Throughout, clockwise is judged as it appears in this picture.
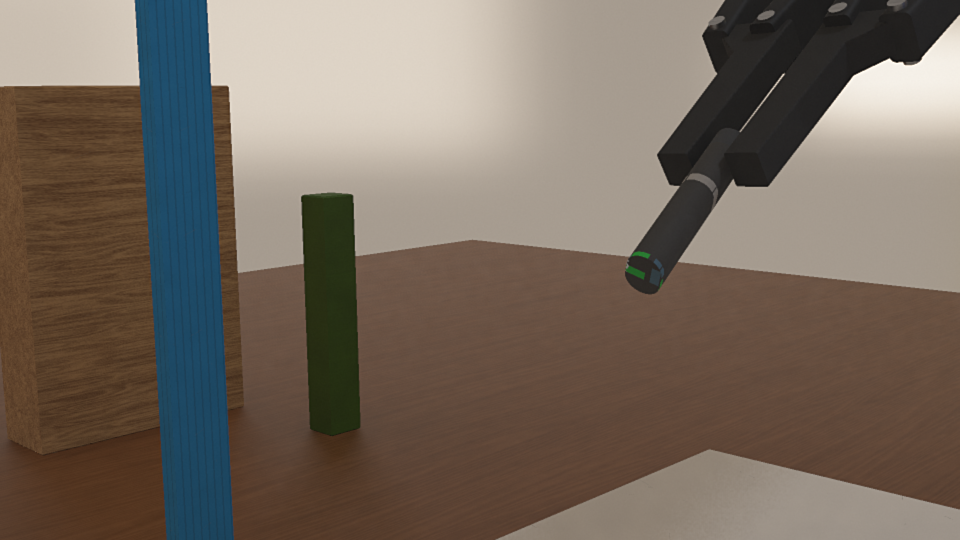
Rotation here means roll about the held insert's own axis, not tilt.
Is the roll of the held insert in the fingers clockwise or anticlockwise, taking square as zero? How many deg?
30° clockwise
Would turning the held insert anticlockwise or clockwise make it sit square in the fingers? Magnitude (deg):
30° anticlockwise
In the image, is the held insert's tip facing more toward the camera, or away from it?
Toward
